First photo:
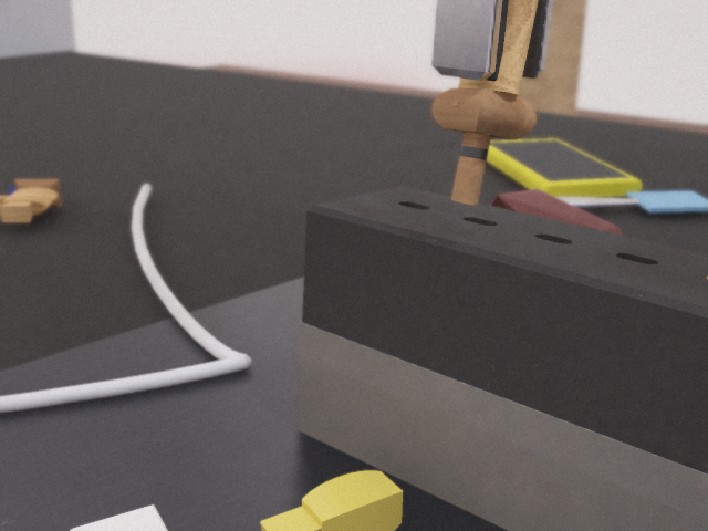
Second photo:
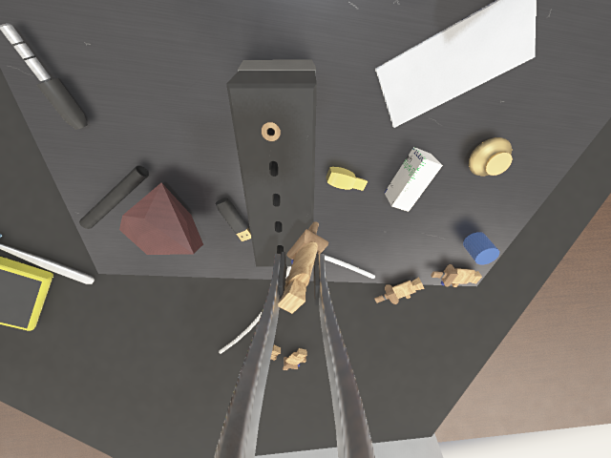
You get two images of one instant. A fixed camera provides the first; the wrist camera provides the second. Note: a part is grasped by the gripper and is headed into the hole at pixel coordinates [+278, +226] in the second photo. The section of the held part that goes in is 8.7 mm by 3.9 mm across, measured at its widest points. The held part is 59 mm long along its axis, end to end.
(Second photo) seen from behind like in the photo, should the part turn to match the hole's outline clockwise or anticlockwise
anticlockwise
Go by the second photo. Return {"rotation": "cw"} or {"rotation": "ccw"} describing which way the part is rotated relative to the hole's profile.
{"rotation": "cw"}
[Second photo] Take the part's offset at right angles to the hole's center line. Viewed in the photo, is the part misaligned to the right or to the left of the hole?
Right
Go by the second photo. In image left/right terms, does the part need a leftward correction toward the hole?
Yes
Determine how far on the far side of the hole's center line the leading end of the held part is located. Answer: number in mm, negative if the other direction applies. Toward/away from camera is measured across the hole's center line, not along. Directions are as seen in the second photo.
-10.1
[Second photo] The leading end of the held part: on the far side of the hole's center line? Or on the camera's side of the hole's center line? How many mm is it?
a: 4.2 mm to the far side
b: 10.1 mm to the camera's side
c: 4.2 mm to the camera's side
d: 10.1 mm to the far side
b
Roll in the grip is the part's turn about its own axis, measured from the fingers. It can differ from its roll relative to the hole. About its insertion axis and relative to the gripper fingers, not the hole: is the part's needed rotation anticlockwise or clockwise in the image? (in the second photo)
anticlockwise
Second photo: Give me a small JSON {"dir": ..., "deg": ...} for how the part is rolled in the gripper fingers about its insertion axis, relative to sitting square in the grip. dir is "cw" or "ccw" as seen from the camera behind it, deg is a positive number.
{"dir": "cw", "deg": 29}
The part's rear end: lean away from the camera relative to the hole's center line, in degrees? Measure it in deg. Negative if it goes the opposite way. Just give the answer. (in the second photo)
1
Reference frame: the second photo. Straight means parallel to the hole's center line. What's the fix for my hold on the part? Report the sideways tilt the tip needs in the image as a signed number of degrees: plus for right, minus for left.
-12°
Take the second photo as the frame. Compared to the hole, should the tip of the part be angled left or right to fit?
Left.
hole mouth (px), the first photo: (480, 221)
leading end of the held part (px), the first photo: (463, 202)
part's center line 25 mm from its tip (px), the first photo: (485, 95)
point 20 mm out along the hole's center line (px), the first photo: (488, 146)
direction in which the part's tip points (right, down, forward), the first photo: [-0.19, 0.97, 0.13]
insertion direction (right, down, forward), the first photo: [-0.06, 0.95, 0.30]
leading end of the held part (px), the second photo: (313, 226)
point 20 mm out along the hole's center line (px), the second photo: (275, 247)
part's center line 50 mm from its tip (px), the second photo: (295, 289)
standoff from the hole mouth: 10.2 mm
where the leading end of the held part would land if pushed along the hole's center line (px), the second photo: (313, 216)
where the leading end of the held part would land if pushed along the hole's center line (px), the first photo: (459, 244)
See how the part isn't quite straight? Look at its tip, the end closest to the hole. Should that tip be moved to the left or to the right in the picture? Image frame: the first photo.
Right
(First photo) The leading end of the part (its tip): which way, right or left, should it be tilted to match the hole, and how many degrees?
Right, 6°
